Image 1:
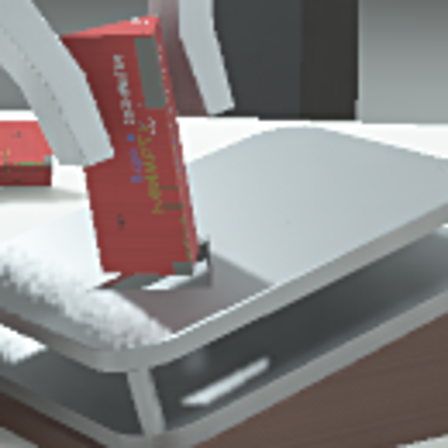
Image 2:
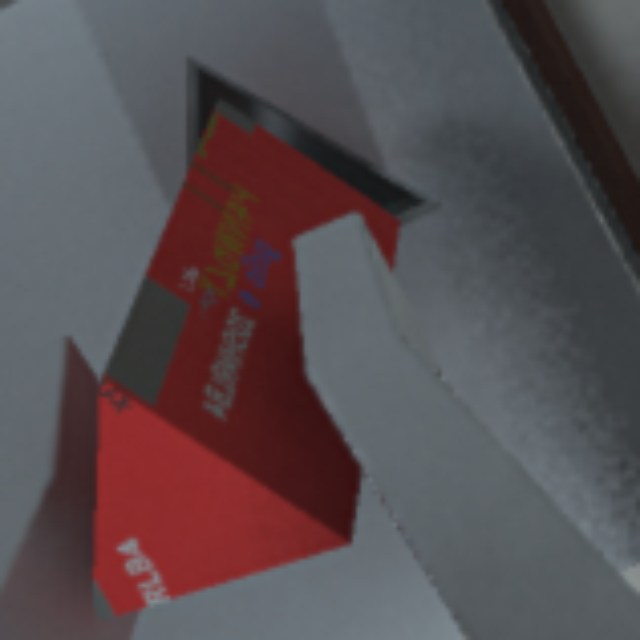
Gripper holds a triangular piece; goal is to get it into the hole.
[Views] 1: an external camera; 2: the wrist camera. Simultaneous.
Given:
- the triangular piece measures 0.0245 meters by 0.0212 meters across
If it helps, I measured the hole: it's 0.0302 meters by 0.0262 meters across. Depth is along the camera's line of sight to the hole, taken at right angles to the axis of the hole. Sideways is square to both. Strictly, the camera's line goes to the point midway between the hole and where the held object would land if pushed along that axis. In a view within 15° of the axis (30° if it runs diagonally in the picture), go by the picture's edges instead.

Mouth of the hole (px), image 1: (168, 270)
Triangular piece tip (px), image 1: (164, 264)
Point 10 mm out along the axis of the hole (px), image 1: (157, 231)
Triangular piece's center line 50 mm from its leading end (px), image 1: (128, 53)
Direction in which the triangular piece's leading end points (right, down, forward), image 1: [0.10, 0.96, 0.25]
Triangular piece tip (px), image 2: (274, 204)
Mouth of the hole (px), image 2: (271, 199)
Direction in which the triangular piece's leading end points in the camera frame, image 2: [0.16, -0.35, 0.92]
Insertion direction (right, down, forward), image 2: [0.07, -0.29, 0.96]
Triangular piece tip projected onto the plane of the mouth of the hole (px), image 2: (275, 198)
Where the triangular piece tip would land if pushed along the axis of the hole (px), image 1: (166, 270)
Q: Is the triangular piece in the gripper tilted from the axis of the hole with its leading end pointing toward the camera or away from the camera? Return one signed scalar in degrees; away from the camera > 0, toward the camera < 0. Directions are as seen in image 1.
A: -4
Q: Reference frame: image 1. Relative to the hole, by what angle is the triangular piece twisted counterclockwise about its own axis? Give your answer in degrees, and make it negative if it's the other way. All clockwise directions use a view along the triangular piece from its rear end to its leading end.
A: -3
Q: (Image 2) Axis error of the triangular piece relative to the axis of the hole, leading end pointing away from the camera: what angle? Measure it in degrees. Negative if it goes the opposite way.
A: -5
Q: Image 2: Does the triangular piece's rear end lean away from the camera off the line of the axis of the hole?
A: Yes
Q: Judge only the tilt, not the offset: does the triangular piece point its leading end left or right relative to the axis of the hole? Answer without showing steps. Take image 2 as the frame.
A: Right
